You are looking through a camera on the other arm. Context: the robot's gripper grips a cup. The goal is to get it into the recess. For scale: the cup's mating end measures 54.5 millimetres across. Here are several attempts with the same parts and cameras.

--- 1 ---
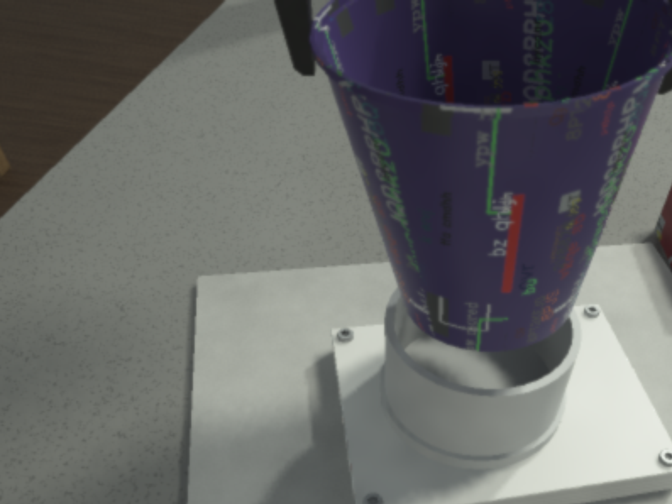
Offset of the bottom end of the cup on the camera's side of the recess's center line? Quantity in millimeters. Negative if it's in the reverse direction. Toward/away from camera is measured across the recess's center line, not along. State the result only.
1.0
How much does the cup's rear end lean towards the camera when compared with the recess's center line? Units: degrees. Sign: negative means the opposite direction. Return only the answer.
1
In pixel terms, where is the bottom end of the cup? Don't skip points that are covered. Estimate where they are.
(488, 289)
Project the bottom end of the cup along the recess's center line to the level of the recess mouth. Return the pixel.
(483, 322)

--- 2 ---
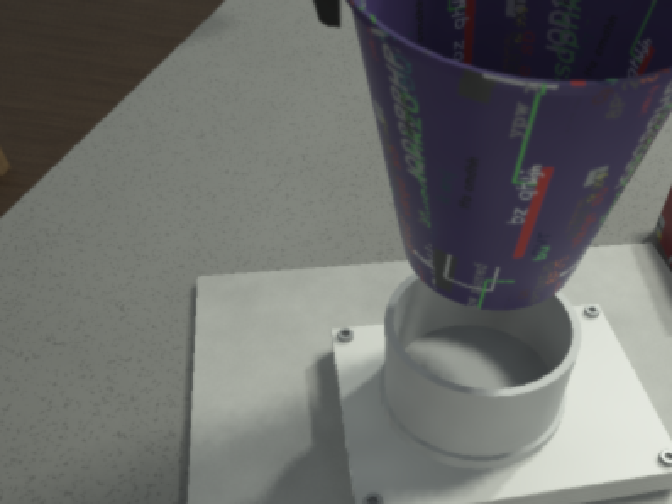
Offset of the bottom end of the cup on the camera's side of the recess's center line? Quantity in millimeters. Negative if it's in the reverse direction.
-7.5
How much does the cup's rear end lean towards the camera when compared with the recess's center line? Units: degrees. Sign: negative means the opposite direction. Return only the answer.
9
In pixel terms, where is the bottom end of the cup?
(490, 241)
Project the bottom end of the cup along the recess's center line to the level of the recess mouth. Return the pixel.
(481, 305)

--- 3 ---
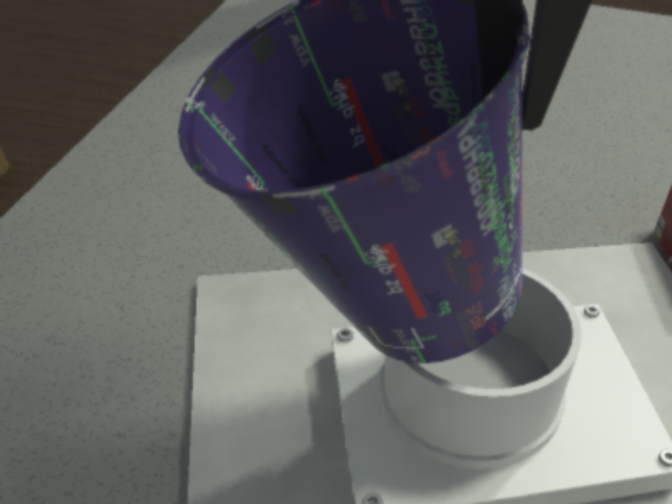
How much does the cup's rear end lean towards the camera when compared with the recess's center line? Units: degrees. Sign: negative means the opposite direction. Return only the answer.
9
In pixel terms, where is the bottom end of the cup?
(438, 293)
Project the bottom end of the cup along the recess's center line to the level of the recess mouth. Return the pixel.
(436, 315)

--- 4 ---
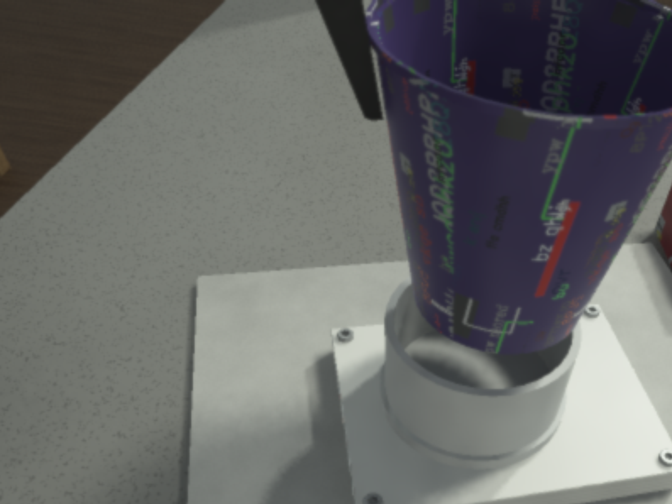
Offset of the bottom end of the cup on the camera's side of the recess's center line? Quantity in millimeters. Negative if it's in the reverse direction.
-0.9
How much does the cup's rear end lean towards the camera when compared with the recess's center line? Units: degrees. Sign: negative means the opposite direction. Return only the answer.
0
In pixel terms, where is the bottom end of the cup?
(498, 292)
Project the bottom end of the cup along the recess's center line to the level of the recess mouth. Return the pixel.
(493, 320)

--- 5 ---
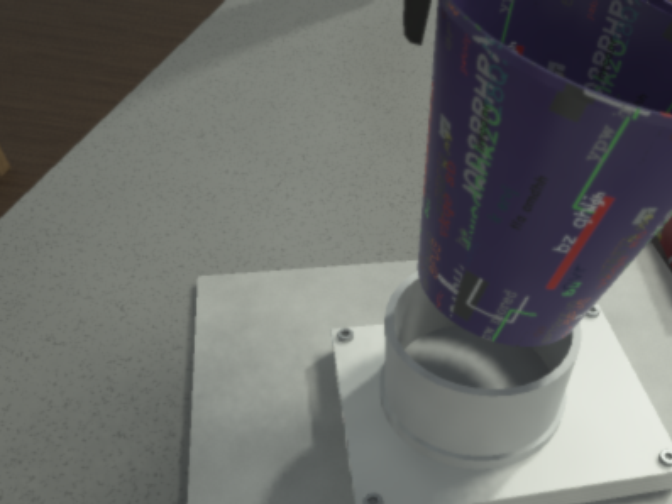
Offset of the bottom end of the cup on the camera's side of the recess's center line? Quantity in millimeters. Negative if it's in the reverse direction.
-1.8
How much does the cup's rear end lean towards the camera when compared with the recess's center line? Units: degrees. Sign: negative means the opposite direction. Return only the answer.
-2
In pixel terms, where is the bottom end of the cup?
(501, 283)
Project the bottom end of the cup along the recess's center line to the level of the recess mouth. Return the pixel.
(494, 318)

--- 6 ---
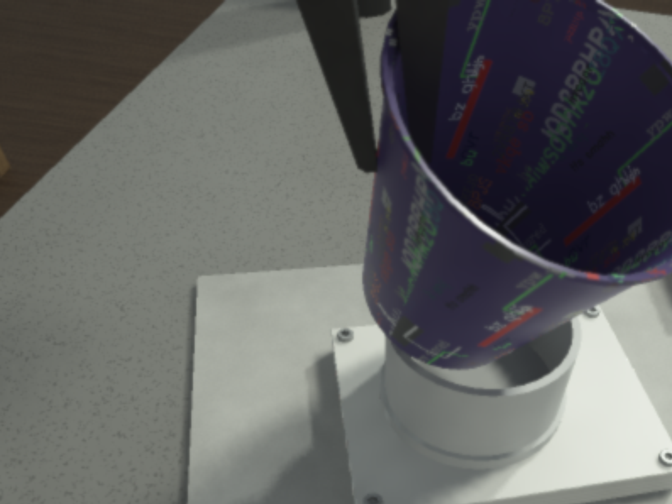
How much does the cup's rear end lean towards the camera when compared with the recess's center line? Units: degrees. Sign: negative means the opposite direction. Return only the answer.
16
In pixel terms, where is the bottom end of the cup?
(446, 291)
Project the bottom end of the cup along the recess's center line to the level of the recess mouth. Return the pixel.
(443, 317)
